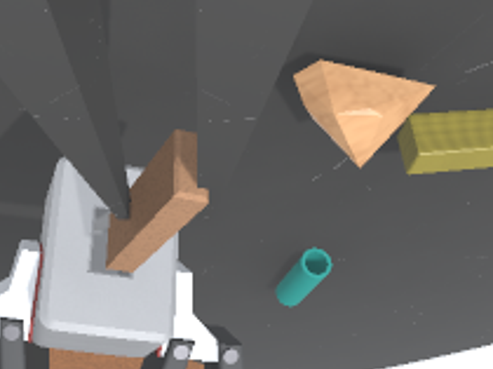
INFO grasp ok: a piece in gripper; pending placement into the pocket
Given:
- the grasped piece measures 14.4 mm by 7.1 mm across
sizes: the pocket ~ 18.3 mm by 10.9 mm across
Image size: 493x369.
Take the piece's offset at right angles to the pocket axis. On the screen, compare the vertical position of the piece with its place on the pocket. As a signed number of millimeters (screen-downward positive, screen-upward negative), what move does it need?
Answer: -4.8 mm
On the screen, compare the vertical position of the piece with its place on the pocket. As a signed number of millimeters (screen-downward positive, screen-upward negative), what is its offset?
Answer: +4.8 mm
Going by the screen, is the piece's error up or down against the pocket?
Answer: The error is down on the screen.
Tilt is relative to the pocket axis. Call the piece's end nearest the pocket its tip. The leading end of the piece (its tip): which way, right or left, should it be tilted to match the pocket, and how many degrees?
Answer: Right, 4°
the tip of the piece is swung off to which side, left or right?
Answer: left
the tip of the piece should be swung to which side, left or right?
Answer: right
